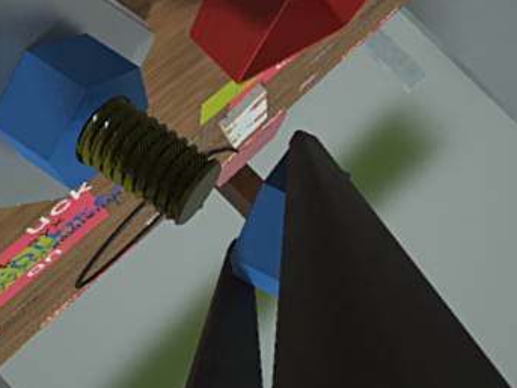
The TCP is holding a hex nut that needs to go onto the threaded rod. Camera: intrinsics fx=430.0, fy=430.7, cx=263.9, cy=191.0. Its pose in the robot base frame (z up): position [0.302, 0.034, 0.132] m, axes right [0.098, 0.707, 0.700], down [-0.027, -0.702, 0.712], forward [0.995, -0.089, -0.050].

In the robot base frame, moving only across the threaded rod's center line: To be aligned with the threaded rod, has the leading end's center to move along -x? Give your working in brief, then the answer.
Move down in the image ≈ 5.6 mm, along [-0.14, -0.97, 0.21]
Move farther from the camera ≈ -6.0 mm, along [0.99, -0.13, 0.05]
x: 5.6 × -0.14 + -6.0 × 0.99 = -6.7 mm
=> yes

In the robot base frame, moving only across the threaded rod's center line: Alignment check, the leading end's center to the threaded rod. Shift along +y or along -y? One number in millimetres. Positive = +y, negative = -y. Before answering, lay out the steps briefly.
Move down in the image ≈ 5.6 mm, along [-0.14, -0.97, 0.21]
Move farther from the camera ≈ -6.0 mm, along [0.99, -0.13, 0.05]
y: 5.6 × -0.97 + -6.0 × -0.13 = -4.7 mm
=> -4.7

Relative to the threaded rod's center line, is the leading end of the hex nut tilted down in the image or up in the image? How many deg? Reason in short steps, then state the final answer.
Leading end at (260, 211)
10 mm back along its center line: (289, 225)
If it were straight, that would be at (287, 229)
The difference has a component of 4.3 px up in the image
At about 3.24 px/mm, that's 4.3 / 3.24 = 1.3 mm
Its tail end leans asin(1.3 / 10) = 7° that way, so its leading end points down in the image
=> 7° down

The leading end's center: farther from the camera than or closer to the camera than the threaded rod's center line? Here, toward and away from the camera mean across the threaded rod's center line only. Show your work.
Leading end at (260, 211), threaded rod at (201, 194)
Gap along the axis ≈ 17.3 mm
Pushed straight on, it lands at (214, 181)
Its miss has a component of 3.9 px farther from the camera
Scale that way ≈ 0.65 px/mm
Offset = 3.9 / 0.65 = 6.0 mm
=> farther

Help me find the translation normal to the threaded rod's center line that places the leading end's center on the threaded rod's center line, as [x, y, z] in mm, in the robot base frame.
[-6.8, -4.6, 0.9]

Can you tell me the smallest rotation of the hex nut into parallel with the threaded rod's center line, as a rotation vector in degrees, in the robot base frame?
[8, 3, -1]

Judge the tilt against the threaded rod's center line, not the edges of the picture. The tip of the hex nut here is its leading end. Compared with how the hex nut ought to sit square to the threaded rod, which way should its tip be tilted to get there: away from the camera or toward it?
Toward it

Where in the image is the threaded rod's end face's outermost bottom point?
(180, 224)

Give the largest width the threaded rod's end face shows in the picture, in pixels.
73

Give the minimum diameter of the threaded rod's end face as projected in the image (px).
15

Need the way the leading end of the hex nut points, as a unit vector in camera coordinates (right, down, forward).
[-0.89, -0.42, 0.15]
